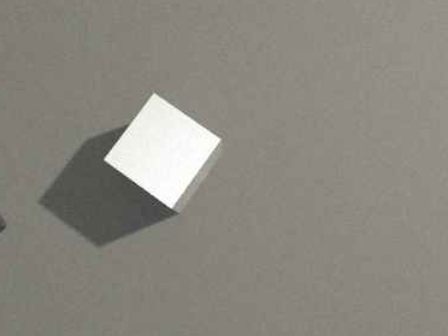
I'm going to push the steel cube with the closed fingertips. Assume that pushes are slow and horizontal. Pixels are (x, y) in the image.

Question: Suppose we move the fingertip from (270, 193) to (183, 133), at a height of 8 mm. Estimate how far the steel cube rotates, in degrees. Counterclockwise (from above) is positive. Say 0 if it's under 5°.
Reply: 43
